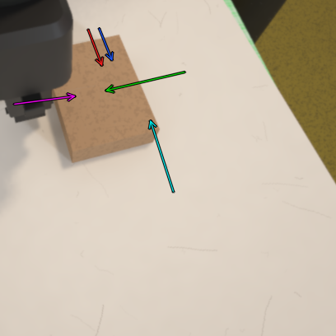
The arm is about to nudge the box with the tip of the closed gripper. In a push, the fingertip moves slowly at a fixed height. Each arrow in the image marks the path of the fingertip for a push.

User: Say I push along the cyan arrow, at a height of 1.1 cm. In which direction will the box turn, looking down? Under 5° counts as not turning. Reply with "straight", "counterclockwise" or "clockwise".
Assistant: counterclockwise
